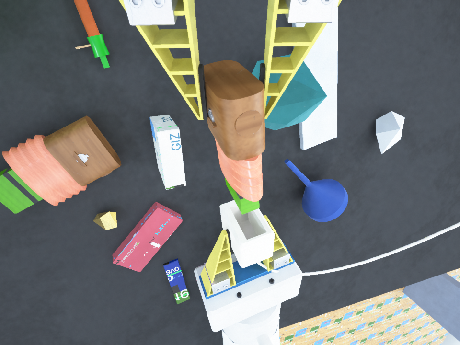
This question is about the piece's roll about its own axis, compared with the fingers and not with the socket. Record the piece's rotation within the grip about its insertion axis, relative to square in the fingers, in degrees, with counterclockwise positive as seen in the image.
+21°

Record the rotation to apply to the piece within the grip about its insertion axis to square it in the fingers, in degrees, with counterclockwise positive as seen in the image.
-21°

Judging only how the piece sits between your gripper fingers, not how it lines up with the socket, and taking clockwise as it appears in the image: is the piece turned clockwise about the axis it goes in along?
No

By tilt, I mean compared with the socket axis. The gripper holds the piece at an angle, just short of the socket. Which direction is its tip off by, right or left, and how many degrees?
Right, 3 degrees

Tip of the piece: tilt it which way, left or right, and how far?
3° to the left

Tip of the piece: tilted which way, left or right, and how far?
3° to the right

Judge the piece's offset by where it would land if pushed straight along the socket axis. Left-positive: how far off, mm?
3 mm

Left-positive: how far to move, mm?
-3 mm
